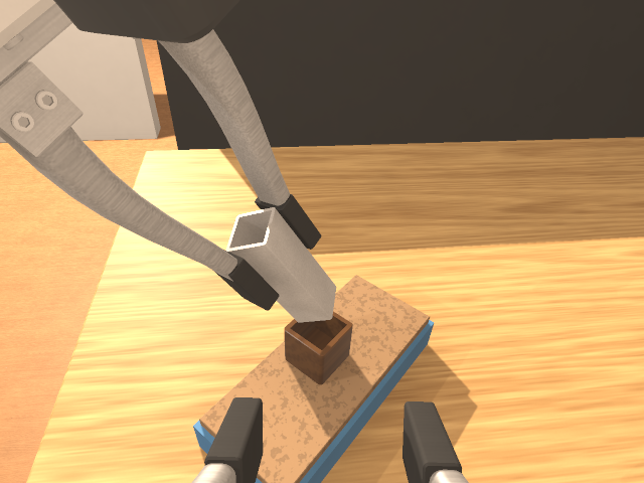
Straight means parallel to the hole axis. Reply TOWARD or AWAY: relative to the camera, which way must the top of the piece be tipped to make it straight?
AWAY

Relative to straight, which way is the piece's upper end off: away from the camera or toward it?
Its upper end is off toward the camera.

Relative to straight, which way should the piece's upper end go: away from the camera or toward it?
Its upper end should go away from the camera.

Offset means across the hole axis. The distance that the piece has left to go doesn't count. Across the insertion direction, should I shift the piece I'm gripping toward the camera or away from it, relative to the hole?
I should shift it toward the camera.

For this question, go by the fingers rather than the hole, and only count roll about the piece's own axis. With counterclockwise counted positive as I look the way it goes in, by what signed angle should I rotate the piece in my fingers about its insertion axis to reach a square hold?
-28°

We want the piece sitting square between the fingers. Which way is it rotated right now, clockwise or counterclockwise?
Right now it's rotated counterclockwise, by 28°.

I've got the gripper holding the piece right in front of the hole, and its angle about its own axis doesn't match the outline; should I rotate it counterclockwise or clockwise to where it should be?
Rotate it 28° clockwise.

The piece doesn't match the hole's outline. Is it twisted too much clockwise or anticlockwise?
anticlockwise

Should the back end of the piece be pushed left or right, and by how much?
Right, 27°

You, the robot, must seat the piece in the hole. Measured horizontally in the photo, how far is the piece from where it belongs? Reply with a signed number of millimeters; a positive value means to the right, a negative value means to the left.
-1 mm

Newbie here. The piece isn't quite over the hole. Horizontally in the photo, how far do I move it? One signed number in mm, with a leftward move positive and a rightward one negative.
-1 mm
